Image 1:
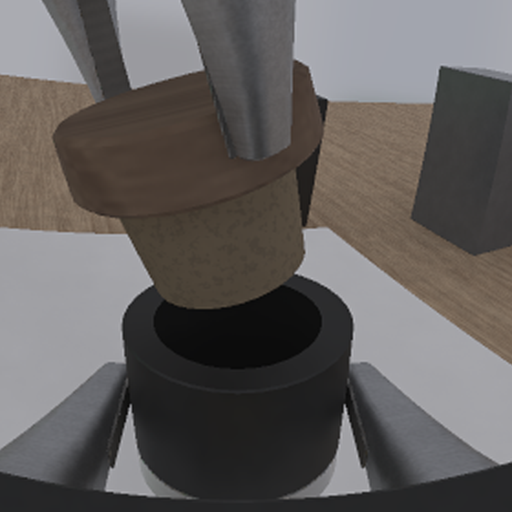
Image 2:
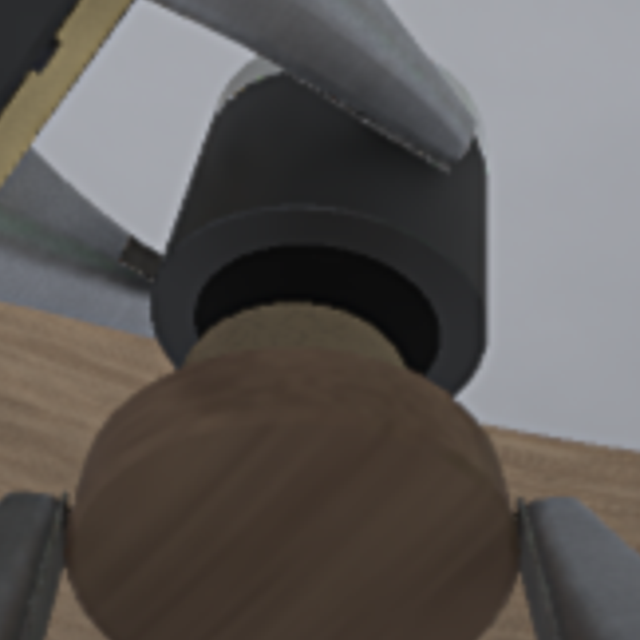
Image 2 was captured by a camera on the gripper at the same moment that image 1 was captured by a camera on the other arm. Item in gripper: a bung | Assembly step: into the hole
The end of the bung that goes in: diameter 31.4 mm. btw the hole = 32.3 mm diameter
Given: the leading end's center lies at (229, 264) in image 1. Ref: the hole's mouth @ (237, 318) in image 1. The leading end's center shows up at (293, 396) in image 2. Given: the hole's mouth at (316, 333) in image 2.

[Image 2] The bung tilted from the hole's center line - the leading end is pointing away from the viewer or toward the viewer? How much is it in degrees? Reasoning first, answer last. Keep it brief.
If it were straight, the bung would be seen about 49° from end-on
It's seen about 36° from end-on
Its tail end leans 49 - 36 = 13° toward the viewer, so its leading end points away from the viewer
So: 13° away

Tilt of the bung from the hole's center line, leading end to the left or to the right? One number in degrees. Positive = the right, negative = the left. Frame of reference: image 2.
-6

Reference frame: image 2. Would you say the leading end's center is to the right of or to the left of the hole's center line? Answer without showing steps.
Left

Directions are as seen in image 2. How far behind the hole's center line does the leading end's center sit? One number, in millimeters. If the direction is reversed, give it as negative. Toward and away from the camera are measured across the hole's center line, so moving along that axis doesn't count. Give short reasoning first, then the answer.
Image 2: leading end at (293, 396), hole at (316, 333)
Image 1: leading end at (229, 264), hole at (237, 318)
Let g be the gap along the axis, d the offset away from image 2's camera, and s the offset to the right in image 2
s ≈ -1.3 mm
In image 2 it looks 8.3 mm out along the axis: 0.72 g + 0.7 d = 8.3
In image 1 it looks -1.4 mm across the axis (right is positive): 0.89 d - 0.45 s = -1.4
Solving: g = 13.7 mm, d = -2.2 mm
So: -2.2

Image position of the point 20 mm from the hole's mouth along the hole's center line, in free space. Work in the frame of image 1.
(237, 229)

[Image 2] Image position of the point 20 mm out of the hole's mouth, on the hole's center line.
(295, 447)

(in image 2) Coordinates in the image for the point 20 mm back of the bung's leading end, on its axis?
(292, 500)

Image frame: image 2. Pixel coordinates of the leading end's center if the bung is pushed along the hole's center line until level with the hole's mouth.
(308, 320)

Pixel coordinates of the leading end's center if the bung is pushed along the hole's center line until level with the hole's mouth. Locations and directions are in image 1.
(230, 324)

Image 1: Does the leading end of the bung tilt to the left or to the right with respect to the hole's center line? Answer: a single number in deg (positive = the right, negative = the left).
15

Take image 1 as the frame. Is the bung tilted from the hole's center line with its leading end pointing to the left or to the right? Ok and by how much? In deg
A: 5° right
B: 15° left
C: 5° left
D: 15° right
D
